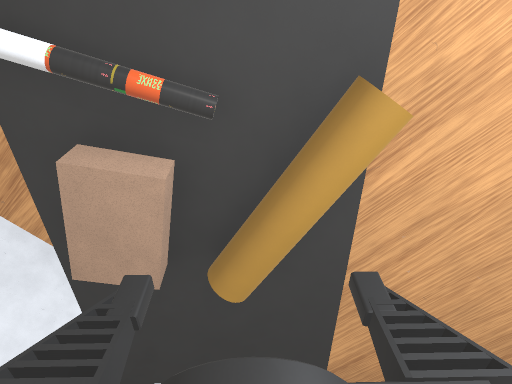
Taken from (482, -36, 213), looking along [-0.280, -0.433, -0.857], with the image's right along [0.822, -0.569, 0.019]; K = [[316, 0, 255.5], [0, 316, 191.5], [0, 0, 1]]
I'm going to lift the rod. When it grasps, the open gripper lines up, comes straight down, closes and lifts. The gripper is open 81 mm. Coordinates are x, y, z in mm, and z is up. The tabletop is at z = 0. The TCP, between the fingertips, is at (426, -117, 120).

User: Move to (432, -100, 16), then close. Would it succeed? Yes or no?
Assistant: No

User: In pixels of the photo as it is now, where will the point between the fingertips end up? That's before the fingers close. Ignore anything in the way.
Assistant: (244, 143)

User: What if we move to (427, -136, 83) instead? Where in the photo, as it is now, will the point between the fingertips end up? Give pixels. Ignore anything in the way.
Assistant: (274, 247)

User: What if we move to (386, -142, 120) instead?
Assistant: (214, 343)

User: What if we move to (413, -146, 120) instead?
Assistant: (266, 327)

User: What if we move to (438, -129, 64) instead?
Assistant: (280, 210)

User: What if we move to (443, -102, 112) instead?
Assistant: (265, 224)

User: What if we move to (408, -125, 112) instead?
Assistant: (230, 294)

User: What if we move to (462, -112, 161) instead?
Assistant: (357, 331)

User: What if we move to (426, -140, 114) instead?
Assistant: (280, 299)
